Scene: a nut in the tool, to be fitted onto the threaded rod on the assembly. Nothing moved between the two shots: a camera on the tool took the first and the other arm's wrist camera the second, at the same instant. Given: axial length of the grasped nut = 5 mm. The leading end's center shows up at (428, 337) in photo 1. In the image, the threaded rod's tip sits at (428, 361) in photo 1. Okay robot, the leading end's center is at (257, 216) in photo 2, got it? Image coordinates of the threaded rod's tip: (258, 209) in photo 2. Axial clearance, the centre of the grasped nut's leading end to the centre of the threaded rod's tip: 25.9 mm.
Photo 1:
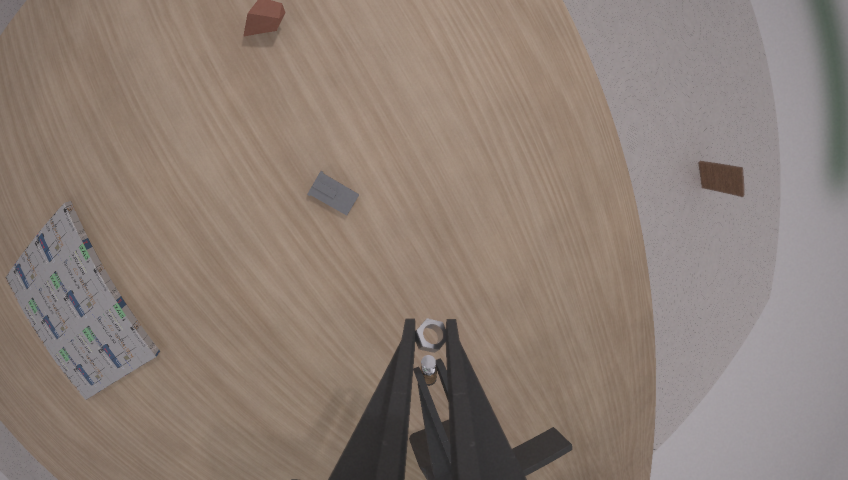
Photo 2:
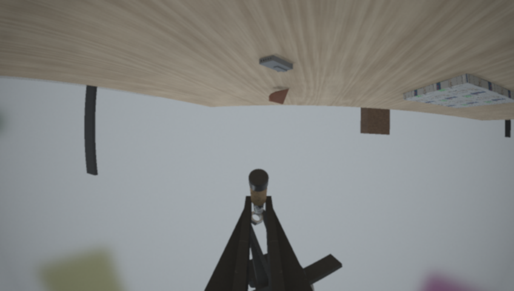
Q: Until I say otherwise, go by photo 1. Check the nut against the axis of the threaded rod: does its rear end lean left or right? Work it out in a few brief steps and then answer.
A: Leading end at (428, 337)
10 mm back along its center line: (438, 330)
If it were straight, that would be at (428, 328)
The difference has a component of 10.2 px right
At about 3.25 px/mm, that's 10.2 / 3.25 = 3.1 mm
Its rear end leans asin(3.1 / 10) = 18° that way, so its leading end points left
Answer: Right

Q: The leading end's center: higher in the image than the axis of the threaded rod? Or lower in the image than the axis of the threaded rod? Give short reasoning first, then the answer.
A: Leading end at (428, 337), threaded rod at (428, 361)
Gap along the axis ≈ 25.9 mm
Pushed straight on, it lands at (428, 355)
Its miss has a component of 6.4 px up in the image
Scale that way ≈ 2.36 px/mm
Offset = 6.4 / 2.36 = 2.7 mm
Answer: Higher
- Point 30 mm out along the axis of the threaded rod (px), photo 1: (427, 342)
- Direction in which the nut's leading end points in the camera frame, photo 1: [-0.30, 0.49, 0.82]
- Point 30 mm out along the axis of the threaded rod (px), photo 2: (258, 220)
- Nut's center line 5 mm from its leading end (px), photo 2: (255, 218)
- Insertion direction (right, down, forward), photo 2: [0.00, -0.56, -0.83]
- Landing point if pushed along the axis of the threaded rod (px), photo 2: (256, 205)
